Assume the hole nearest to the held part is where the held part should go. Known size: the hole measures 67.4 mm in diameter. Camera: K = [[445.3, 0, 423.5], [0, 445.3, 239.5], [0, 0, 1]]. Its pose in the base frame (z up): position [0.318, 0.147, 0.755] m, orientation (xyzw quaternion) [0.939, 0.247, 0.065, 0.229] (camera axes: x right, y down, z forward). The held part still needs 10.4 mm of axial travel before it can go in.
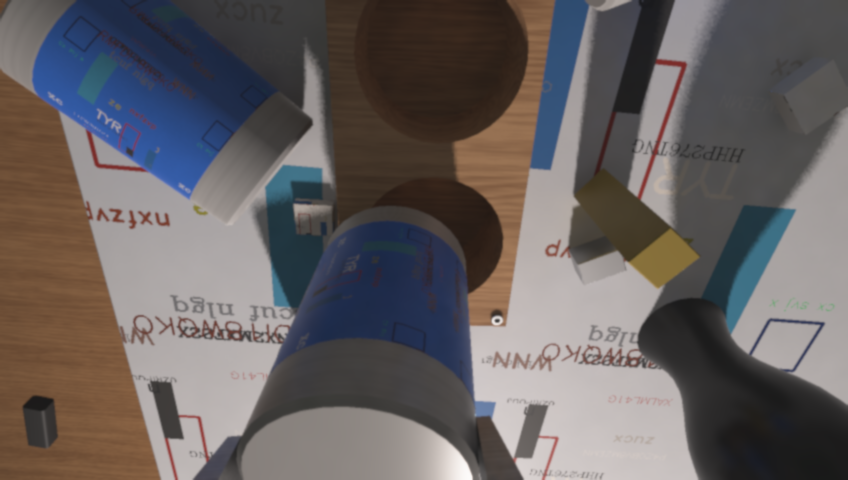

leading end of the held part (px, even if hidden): [395, 267]
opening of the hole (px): [432, 245]
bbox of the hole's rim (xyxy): [361, 177, 503, 303]
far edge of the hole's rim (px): [429, 303]
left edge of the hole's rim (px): [360, 243]
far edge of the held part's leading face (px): [395, 317]
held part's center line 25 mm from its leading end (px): [389, 301]
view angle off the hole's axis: 28.2 deg
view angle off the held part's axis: 34.6 deg
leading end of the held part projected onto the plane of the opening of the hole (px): [396, 255]
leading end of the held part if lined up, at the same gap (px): [432, 256]
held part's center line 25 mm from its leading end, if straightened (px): [392, 298]
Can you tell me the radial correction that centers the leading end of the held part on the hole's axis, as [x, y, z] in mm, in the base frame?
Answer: [12.0, 13.4, 0.0]
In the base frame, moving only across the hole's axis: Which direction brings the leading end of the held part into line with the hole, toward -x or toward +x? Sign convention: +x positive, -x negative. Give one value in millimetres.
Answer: 12.0
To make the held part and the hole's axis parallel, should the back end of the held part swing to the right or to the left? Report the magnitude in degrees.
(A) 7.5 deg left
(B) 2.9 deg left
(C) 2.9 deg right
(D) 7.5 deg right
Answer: C
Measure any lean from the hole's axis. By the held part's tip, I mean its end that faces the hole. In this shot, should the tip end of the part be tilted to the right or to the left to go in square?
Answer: It should be tilted to the left.
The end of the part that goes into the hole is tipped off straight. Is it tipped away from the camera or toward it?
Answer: toward
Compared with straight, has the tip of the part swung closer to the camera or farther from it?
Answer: closer
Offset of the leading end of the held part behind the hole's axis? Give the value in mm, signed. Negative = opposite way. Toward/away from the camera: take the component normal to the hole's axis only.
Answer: 6.3
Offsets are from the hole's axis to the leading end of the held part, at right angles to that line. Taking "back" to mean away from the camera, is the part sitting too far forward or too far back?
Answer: too far back
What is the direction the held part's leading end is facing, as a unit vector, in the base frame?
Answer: [0.02, 0.07, -1.00]
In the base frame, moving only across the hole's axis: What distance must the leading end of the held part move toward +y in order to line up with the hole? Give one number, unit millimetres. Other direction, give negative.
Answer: 13.4
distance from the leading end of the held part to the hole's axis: 18.0 mm
